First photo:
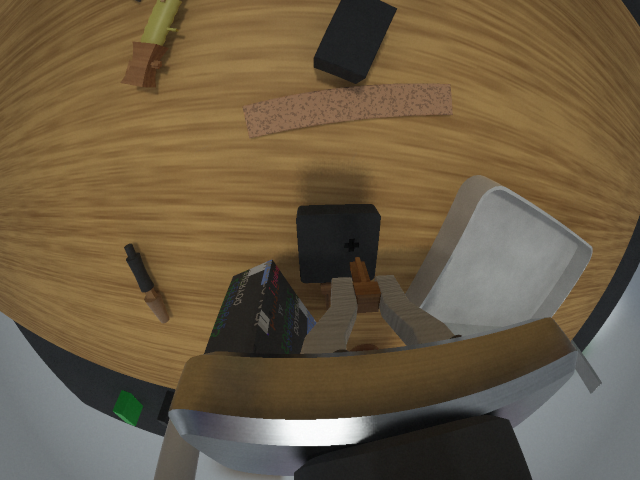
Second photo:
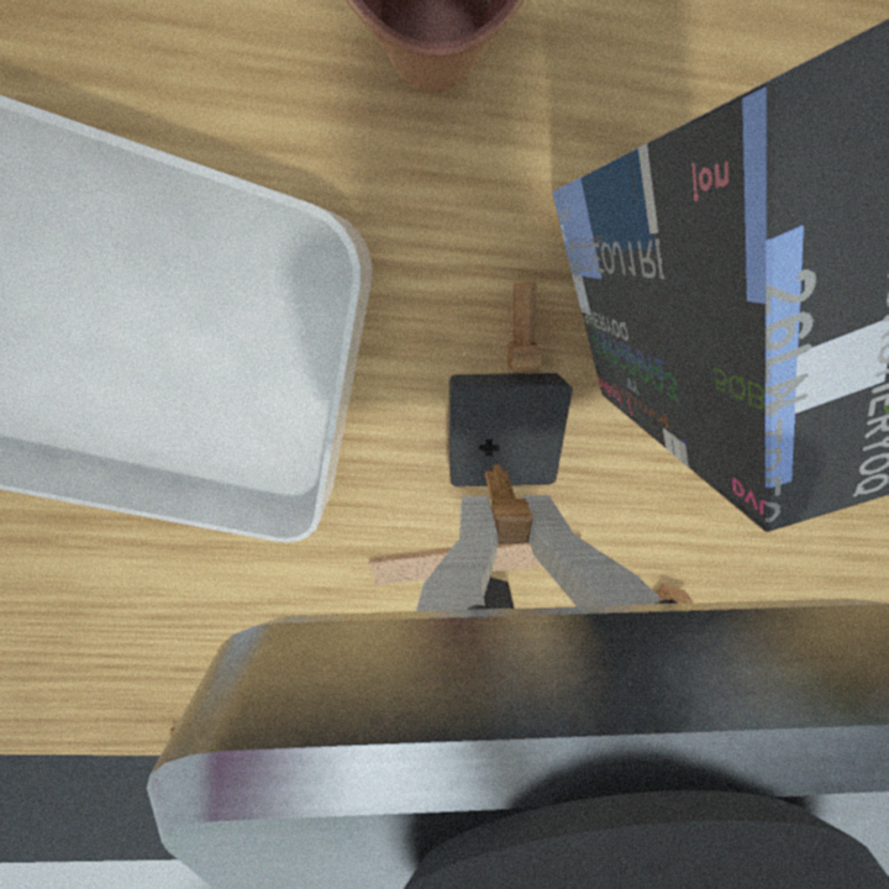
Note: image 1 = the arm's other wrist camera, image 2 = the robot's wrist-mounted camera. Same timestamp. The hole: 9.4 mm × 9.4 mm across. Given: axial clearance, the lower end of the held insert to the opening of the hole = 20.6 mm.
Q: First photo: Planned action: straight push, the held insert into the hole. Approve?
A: Yes. It's lined up and straight, so guide it straight in.
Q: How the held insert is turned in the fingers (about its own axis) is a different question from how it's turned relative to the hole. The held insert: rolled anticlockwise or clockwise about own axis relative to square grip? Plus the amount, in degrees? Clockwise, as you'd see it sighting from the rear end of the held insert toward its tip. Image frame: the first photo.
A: 0°
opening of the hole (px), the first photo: [351, 245]
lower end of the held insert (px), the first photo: [356, 263]
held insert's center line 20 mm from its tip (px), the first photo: [362, 285]
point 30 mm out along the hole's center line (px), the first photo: [359, 273]
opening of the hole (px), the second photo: [489, 447]
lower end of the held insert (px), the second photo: [496, 473]
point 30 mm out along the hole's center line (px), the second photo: [500, 486]
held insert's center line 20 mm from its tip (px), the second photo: [505, 504]
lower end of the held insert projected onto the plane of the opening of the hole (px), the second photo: [488, 448]
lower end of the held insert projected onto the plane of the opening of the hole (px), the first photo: [351, 245]
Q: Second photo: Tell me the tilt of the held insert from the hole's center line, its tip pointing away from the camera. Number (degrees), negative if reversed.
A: 0
